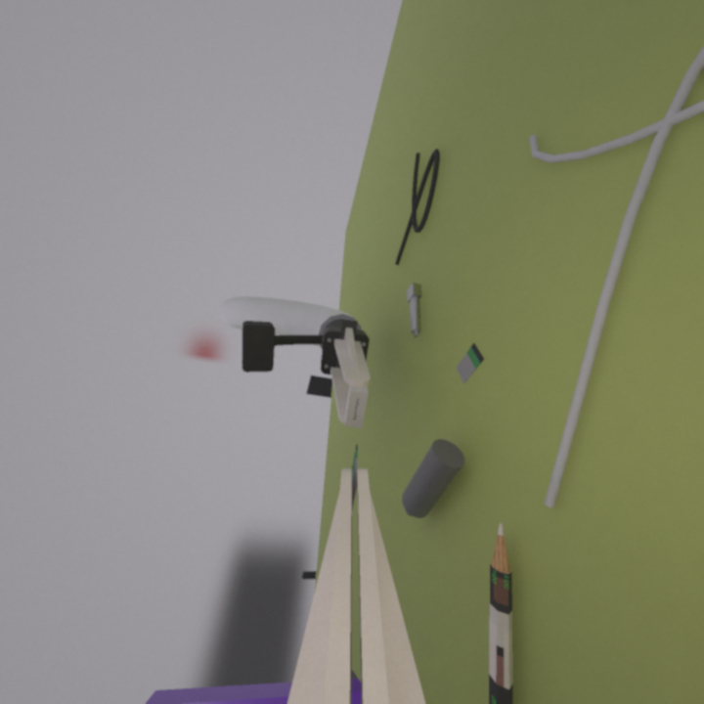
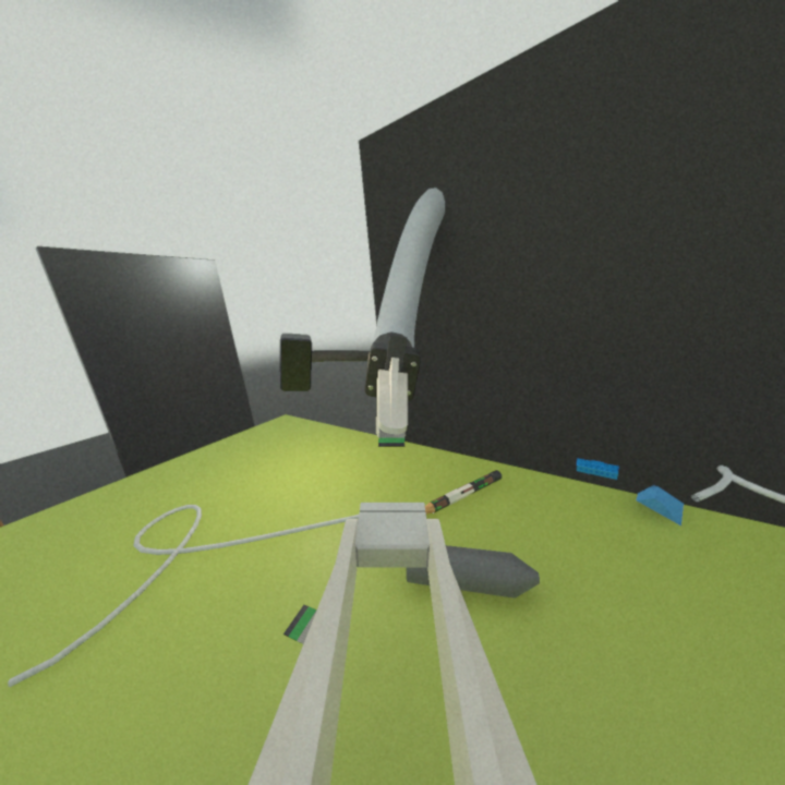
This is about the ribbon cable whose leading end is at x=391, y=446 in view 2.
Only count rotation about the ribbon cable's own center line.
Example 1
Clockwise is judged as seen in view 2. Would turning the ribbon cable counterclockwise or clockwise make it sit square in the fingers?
clockwise
